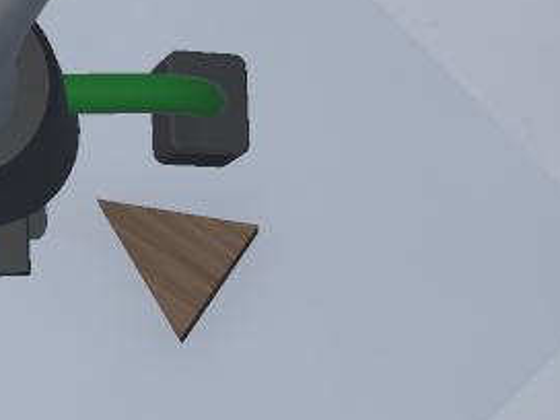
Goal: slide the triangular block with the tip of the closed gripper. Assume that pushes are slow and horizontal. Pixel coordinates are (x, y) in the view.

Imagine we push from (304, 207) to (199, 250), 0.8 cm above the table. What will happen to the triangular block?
It slides along with almost no turn.

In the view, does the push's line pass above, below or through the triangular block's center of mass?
Through it
